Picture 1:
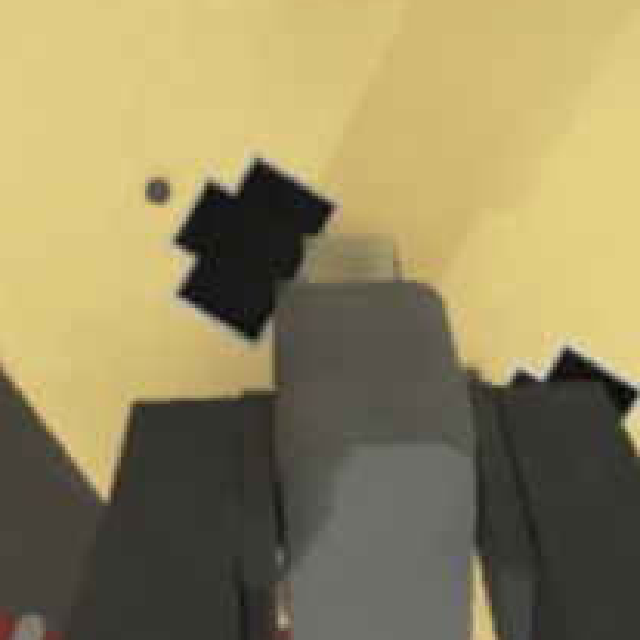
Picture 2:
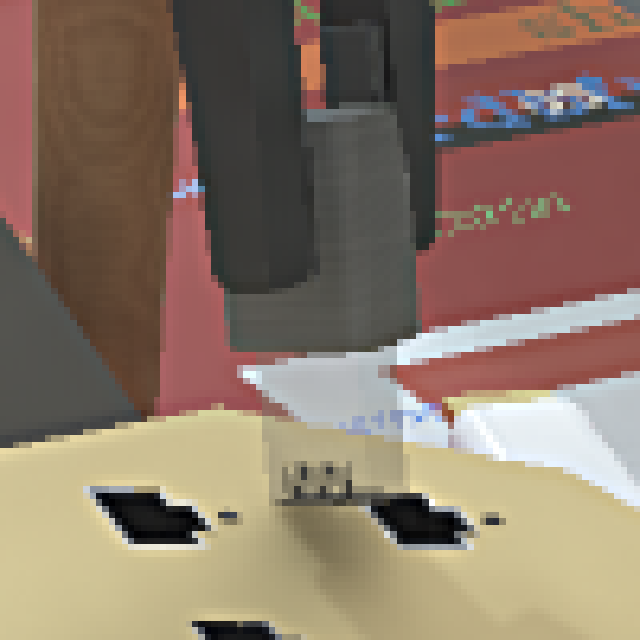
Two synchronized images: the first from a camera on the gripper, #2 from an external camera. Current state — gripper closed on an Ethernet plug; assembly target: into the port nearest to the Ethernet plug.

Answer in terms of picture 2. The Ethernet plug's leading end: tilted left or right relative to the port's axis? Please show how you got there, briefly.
Leading end at [339, 499]
20 mm back along its center line: [320, 292]
If it were straight, that would be at [378, 307]
The difference has a component of 60.6 px left
At about 10.58 px/mm, that's 60.6 / 10.58 = 5.7 mm
Its tail end leans asin(5.7 / 20) = 17° that way, so its leading end points right
Final answer: right
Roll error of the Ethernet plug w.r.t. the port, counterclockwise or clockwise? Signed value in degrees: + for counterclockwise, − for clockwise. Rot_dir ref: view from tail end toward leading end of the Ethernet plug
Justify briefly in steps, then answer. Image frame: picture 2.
Across its leading end, its midline runs from [289, 498] to [389, 500]
Matched to the port, that would run from [316, 492] to [363, 506]
So it's rolled about 33° counterclockwise
Final answer: +33
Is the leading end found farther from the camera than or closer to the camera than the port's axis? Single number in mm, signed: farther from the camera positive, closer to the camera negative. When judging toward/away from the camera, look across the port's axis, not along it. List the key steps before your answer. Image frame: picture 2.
Leading end at [339, 499], port at [411, 520]
Gap along the axis ≈ 2.2 mm
Pushed straight in, it lands at [335, 520]
Its miss has a component of 15.1 px closer to the camera
Scale that way ≈ 3.99 px/mm
Offset = 15.1 / 3.99 = 3.8 mm
Final answer: -3.8
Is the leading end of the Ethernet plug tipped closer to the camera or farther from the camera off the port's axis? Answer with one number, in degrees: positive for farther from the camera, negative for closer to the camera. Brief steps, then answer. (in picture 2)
If it were straight, the Ethernet plug would be seen about 68° from end-on
It's seen about 81° from end-on
Its tail end leans 81 - 68 = 13° farther from the camera, so its leading end points closer to the camera
Final answer: -13
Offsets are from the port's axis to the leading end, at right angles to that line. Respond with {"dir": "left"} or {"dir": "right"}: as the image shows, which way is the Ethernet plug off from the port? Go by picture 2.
{"dir": "left"}
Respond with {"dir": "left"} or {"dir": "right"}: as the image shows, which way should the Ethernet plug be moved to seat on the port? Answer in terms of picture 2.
{"dir": "right"}
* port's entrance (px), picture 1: [255, 250]
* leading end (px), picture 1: [350, 306]
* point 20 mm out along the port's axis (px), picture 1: [263, 255]
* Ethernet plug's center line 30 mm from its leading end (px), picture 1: [373, 505]
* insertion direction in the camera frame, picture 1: [-0.05, -0.15, 0.99]
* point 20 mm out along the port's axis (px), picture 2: [452, 330]
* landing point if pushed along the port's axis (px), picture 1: [347, 304]
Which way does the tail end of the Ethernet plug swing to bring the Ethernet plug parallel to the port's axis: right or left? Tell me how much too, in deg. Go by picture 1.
right, 1°
